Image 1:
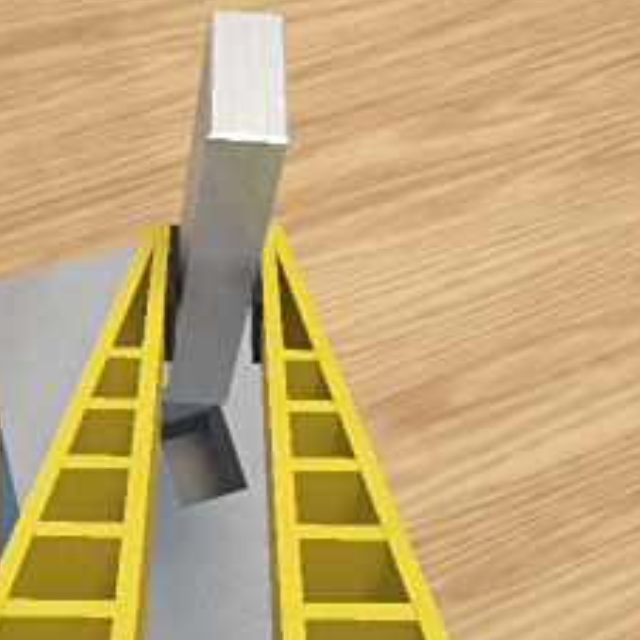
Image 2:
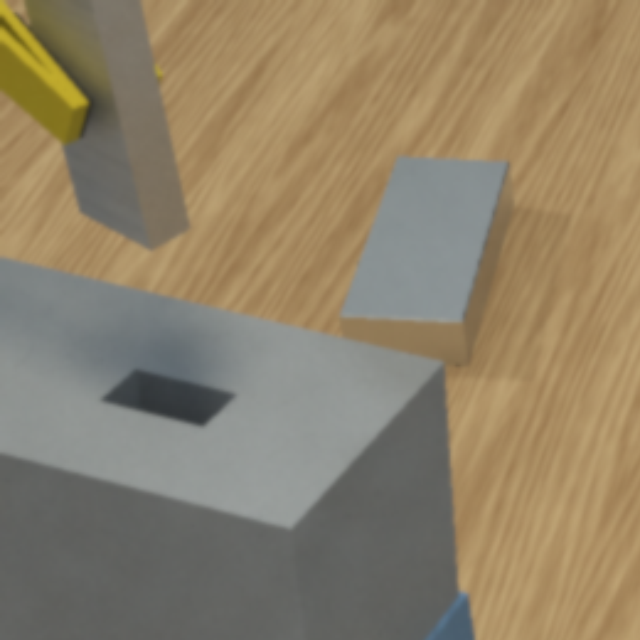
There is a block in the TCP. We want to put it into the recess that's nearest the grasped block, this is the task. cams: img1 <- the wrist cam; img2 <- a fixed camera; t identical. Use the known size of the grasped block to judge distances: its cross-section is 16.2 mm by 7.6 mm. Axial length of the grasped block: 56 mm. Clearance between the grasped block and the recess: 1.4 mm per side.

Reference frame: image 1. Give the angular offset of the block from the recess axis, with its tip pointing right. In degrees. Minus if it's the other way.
-5.2
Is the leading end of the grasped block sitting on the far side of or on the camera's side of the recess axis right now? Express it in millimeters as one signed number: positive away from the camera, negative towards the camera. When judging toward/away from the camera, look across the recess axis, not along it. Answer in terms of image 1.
-1
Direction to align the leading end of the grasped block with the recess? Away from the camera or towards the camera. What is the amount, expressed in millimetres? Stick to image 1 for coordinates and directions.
away, 1 mm
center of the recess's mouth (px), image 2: [169, 397]
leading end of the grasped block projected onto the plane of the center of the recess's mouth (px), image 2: [165, 396]
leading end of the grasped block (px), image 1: [197, 347]
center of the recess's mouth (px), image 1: [195, 439]
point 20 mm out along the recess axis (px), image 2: [150, 288]
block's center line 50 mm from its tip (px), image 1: [241, 109]
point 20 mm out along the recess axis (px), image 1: [195, 380]
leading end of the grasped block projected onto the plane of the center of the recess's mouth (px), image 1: [197, 443]
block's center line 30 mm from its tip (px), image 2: [91, 39]
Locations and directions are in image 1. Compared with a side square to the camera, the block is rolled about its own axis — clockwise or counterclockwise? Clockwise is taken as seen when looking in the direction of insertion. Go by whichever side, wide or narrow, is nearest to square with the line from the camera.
counterclockwise
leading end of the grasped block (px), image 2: [135, 222]
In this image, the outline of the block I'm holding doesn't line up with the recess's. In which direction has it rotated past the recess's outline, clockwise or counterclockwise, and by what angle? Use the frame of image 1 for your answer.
Clockwise, 17.9°.
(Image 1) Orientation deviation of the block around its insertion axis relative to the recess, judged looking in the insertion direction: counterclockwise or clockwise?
clockwise
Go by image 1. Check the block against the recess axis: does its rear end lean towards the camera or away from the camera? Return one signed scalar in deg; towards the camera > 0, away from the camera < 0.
-1.5
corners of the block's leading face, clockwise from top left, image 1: [169, 291], [226, 294], [225, 406], [165, 403]
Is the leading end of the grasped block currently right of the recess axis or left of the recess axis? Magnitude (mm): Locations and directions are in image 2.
left, 1 mm
